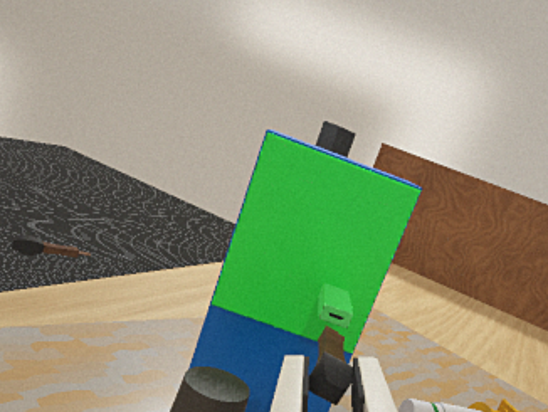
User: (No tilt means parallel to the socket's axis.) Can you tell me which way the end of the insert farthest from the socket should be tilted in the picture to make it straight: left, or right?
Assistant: Right
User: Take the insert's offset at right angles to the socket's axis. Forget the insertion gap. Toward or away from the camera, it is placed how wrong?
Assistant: Too far away from the camera
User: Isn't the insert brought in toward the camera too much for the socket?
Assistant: No
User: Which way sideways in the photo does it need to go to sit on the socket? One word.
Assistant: right
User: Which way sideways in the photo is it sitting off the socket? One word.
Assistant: left
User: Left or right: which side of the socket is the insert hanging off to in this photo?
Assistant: left
